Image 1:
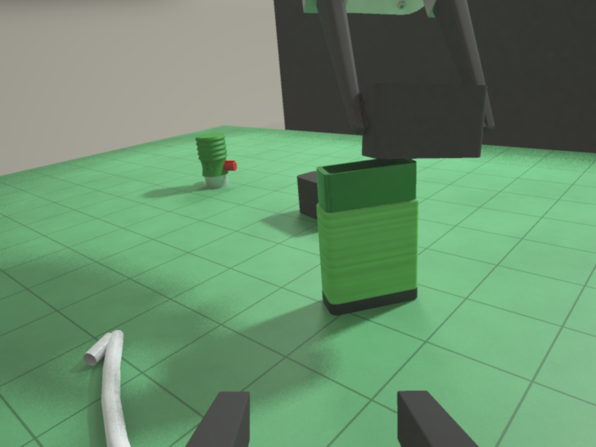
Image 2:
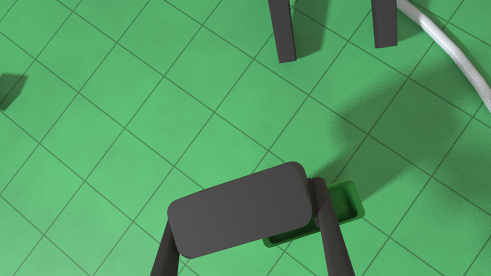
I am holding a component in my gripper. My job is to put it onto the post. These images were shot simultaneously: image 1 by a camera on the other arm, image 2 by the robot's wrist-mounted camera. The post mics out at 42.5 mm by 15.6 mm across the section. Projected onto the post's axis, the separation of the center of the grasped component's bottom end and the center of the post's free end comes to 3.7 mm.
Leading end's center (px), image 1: (420, 156)
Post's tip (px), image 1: (366, 164)
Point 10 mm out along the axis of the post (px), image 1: (365, 142)
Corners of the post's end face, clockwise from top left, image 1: (314, 167), (402, 155), (418, 162), (324, 175)
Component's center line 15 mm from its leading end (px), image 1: (422, 119)
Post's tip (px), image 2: (309, 214)
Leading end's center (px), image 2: (252, 200)
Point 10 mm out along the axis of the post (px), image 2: (309, 215)
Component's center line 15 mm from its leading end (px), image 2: (244, 206)
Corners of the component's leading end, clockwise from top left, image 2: (191, 193), (300, 157), (317, 208), (206, 241)
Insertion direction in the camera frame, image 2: [0.13, 0.16, 0.98]
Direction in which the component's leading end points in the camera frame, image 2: [0.20, 0.02, 0.98]
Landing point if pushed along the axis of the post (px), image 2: (253, 200)
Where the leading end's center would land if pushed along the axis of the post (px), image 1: (420, 164)
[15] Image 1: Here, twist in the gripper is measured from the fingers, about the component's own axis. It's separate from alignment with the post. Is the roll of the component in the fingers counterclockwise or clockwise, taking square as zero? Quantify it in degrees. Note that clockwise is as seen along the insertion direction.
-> 5° counterclockwise
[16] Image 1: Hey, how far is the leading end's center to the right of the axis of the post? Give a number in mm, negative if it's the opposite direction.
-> +22.9
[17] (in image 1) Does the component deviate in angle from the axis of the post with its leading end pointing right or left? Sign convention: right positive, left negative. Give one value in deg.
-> -3
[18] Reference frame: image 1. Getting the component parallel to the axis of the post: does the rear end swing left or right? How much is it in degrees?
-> 3° left
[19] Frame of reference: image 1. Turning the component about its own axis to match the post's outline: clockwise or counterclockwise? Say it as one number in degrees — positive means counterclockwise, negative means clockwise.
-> +1
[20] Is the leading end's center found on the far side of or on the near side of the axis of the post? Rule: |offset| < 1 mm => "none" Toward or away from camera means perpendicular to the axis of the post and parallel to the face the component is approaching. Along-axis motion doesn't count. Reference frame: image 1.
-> Near side
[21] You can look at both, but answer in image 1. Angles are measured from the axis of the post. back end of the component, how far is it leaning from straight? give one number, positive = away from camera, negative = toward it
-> +9°
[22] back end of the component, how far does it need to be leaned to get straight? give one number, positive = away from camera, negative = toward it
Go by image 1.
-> -9°
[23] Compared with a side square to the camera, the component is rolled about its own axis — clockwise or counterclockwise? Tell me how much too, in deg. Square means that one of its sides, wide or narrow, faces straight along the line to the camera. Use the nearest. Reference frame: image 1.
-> 27° counterclockwise
